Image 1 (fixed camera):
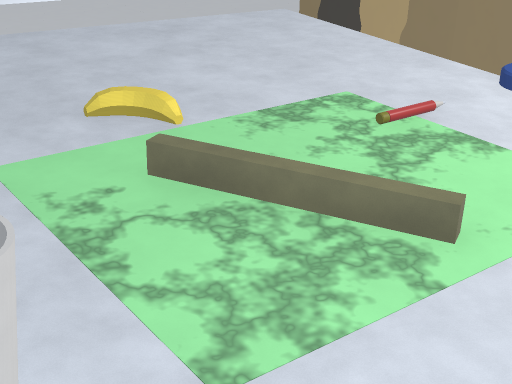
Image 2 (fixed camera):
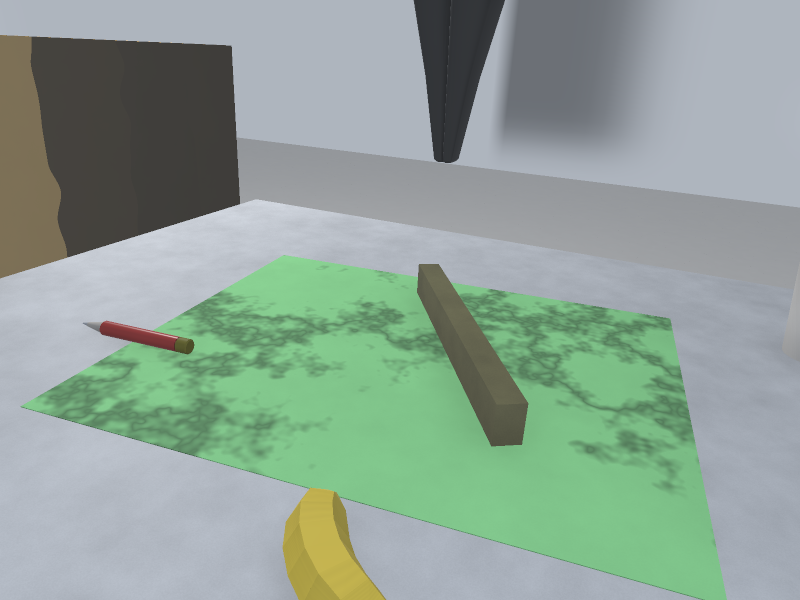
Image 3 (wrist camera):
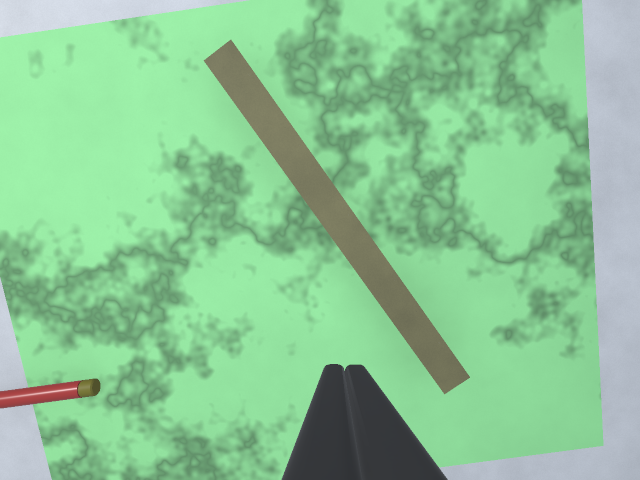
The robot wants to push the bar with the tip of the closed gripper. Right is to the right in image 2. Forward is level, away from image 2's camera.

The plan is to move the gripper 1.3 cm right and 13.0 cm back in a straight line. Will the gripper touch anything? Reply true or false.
false
